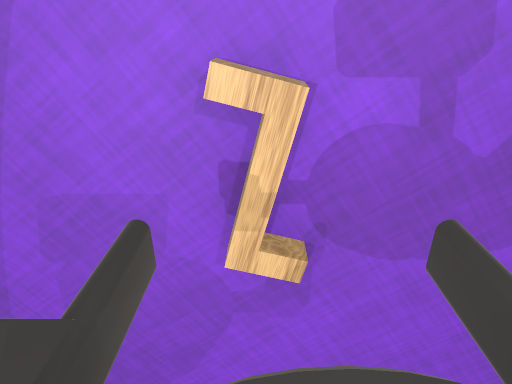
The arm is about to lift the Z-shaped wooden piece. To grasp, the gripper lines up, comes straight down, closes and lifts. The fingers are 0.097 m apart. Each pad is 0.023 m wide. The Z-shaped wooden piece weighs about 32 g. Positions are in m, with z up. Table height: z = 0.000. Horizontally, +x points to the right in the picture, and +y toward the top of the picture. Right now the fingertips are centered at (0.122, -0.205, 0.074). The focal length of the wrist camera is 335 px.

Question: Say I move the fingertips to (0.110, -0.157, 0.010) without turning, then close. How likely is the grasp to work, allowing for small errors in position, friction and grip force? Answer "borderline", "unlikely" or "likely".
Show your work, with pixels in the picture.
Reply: Open fingertips: (156, 82) and (364, 81)
Their height above the table: 0.010 m
Way in: clear.
The fingers overlap it by 0.010 m from their tips.
Width at the pads: 0.047 m
Once gripped, the pads press on it head-on.
Weight: about 32 g
Center of mass: (261, 181), 0.049 m horizontally from the middle of where it's gripped
The pads can hold that.
Answer: likely
